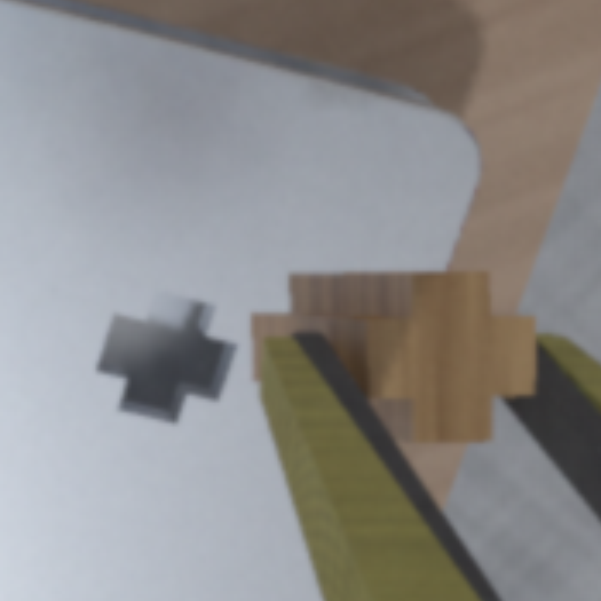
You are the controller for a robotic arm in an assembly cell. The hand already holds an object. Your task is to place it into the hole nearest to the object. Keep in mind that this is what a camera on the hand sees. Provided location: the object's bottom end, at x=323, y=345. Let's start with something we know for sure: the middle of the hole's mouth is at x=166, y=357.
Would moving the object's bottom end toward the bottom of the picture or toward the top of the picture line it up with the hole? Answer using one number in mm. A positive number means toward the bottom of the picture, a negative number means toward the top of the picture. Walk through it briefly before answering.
Tip at x=323, y=345, hole at x=166, y=357
Gap along the axis ≈ 30.2 mm
Pushed straight in, it lands at x=237, y=244
Its miss has a component of 113.1 px toward the top of the picture
Scale that way ≈ 10.64 px/mm
Offset = 113.1 / 10.64 = 10.6 mm
Final answer: +10.6

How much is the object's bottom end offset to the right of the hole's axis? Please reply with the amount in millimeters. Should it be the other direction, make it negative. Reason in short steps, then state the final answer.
Tip at x=323, y=345, hole at x=166, y=357
Gap along the axis ≈ 30.2 mm
Pushed straight in, it lands at x=237, y=244
Its miss has a component of 64.2 px to the right
Scale that way ≈ 11.05 px/mm
Offset = 64.2 / 11.05 = 5.8 mm
Final answer: +5.8

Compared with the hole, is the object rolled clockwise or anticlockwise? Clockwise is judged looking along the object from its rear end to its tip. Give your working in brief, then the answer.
Across its tip, its midline runs from x=322, y=272 to x=325, y=419
Matched to the hole, that would run from x=341, y=274 to x=306, y=417
So it's rolled about 15° anticlockwise
Final answer: anticlockwise

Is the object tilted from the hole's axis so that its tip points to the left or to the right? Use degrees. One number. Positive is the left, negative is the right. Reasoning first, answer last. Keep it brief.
Tip at x=323, y=345
20 mm back along its center line: x=415, y=354
If it were straight, that would be at x=397, y=432
The difference has a component of 15.0 px to the right
At about 14.38 px/mm, that's 15.0 / 14.38 = 1.0 mm
Its rear end leans asin(1.0 / 20) = 3° that way, so its tip points to the left
Final answer: +3

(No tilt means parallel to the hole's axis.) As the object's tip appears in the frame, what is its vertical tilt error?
Tip tilted down

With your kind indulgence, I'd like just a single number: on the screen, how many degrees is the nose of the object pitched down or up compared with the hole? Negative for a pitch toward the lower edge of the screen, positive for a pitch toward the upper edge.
-16°

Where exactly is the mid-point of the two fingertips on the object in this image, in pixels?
x=405, y=357

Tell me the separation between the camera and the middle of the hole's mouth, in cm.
22.2 cm

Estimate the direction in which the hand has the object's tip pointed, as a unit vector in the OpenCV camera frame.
[-0.06, -0.01, 1.00]

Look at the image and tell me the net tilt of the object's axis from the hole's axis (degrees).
16
